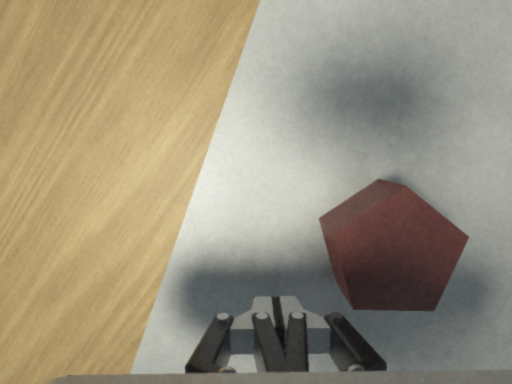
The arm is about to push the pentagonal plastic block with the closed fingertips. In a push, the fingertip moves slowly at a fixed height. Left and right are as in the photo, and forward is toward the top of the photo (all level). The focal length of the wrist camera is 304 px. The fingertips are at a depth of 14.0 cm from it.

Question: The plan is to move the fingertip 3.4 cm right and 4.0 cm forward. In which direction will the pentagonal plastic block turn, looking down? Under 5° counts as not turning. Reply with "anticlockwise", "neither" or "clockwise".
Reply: clockwise

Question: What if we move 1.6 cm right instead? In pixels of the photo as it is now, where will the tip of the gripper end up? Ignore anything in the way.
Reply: [309, 306]

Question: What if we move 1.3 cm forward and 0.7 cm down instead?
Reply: [274, 274]

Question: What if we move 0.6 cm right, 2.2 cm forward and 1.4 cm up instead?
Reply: [293, 273]
